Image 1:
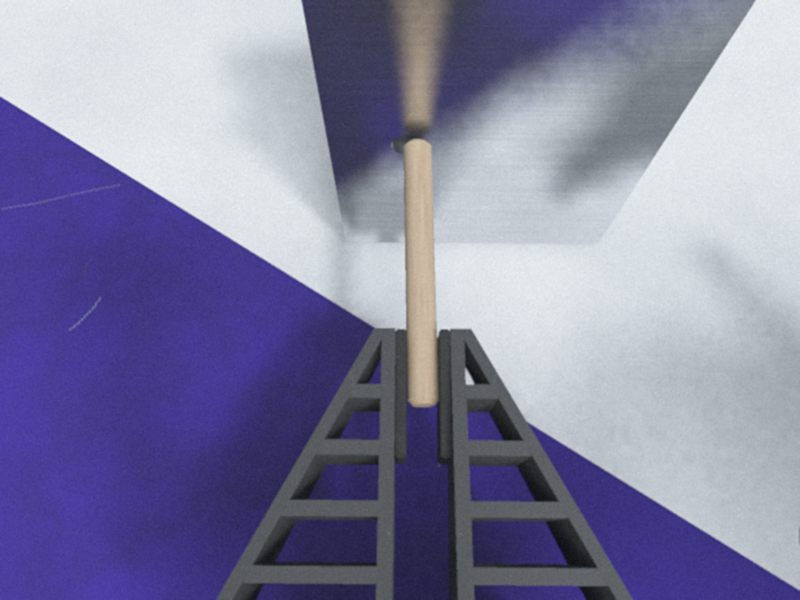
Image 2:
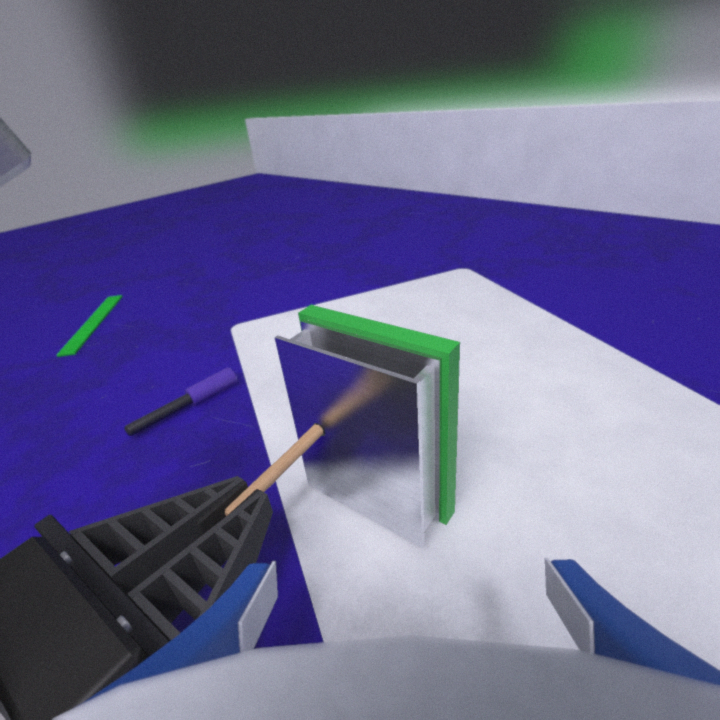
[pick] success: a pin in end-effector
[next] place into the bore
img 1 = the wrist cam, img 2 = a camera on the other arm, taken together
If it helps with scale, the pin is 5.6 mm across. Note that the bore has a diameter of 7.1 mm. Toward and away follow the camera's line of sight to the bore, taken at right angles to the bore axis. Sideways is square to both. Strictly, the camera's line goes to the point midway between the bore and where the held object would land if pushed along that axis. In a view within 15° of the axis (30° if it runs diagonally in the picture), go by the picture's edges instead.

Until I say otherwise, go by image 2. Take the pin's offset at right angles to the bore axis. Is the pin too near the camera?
Yes

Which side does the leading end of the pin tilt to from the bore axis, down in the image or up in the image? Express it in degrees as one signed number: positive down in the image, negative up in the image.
-2

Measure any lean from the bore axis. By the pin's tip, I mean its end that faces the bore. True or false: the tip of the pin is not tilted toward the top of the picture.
False
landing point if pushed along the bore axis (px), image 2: (321, 426)
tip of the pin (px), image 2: (319, 428)
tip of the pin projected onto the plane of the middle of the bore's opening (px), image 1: (417, 138)
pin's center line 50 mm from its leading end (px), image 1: (423, 392)
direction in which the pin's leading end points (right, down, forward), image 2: [0.57, -0.51, 0.64]
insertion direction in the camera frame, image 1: [0.01, -0.94, 0.35]
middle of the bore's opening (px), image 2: (319, 429)
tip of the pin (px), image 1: (417, 144)
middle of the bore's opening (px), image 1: (408, 145)
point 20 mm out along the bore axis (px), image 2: (288, 457)
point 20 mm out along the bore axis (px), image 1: (408, 233)
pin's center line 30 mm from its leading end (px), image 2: (271, 474)

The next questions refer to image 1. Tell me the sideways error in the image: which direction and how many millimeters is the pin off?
Right, 2 mm

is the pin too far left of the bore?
no
